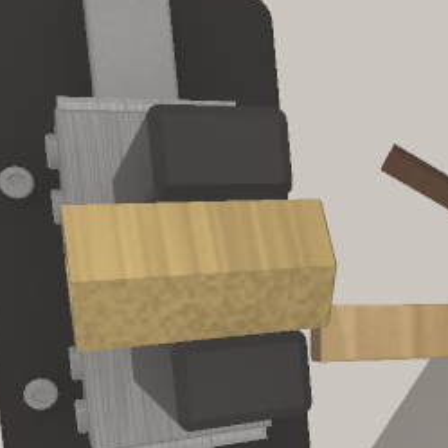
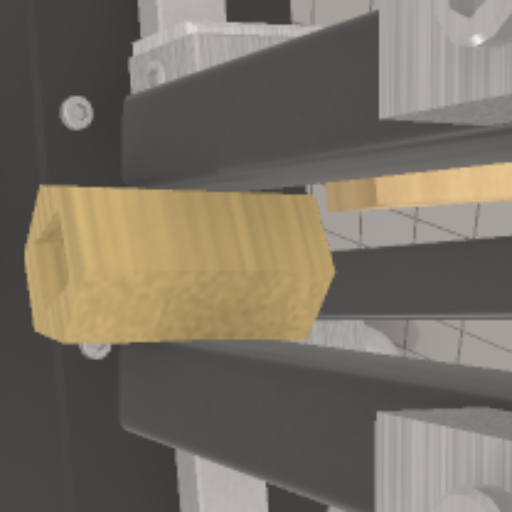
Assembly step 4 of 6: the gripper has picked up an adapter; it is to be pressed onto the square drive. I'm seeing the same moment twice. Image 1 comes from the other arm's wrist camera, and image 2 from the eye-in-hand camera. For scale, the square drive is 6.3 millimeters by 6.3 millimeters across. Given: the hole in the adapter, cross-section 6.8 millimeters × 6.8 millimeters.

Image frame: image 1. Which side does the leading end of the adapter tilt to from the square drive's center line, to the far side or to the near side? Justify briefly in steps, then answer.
If it were straight, the adapter would be seen about 79° from end-on
It's seen about 73° from end-on
Its rear end leans 79 - 73 = 6° to the near side, so its leading end points to the far side
Answer: far side
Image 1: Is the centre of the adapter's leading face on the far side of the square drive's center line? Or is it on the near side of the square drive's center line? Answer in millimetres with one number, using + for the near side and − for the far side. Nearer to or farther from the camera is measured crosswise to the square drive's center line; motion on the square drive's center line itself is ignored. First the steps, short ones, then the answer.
Image 1: leading end at x=315, y=262, square drive at x=315, y=333
Image 2: leading end at x=290, y=264, square drive at x=348, y=172
Let g be the gap along the axis, d the offset away from image 1's camera, and s the offset downward in image 1
s ≈ -7.8 mm
In image 1 it looks -0.1 mm out along the axis: 0.98 g + 0.19 d + 0.01 s = -0.1
In image 2 it looks 5.3 mm out along the axis: 0.75 g - 0.66 d + 0.03 s = 5.3
Solving: g = 1.3 mm, d = -6.9 mm
Answer: 6.9
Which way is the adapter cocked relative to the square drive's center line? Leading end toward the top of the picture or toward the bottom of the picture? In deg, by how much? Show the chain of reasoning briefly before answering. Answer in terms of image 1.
Leading end at x=315, y=262
20 mm back along its center line: x=107, y=275
If it were straight, that would be at x=106, y=259
The difference has a component of 16.4 px toward the bottom of the picture
At about 10.59 px/mm, that's 16.4 / 10.59 = 1.5 mm
Its rear end leans asin(1.5 / 20) = 4° that way, so its leading end points toward the top of the picture
Answer: 4° up
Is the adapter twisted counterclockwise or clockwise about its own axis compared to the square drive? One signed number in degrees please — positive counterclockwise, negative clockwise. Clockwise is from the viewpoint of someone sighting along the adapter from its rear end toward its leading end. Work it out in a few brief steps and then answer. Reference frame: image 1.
Across its leading end, its midline runs from x=301, y=204 to x=329, y=322
Matched to the square drive, that would run from x=308, y=195 to x=321, y=328
So it's rolled about 23° counterclockwise
Answer: 23
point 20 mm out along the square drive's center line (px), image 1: x=125, y=337
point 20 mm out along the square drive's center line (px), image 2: x=150, y=180
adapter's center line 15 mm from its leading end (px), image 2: x=141, y=262
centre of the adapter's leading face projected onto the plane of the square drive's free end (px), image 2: x=301, y=263
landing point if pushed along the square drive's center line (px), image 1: x=327, y=262
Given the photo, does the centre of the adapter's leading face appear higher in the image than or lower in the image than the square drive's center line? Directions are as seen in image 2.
lower
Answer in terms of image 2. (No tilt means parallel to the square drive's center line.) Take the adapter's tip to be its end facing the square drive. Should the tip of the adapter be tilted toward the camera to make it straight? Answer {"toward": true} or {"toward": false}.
{"toward": false}
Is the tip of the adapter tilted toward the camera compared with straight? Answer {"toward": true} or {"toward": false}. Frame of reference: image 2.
{"toward": true}
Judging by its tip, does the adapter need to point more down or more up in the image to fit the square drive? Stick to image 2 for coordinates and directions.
up
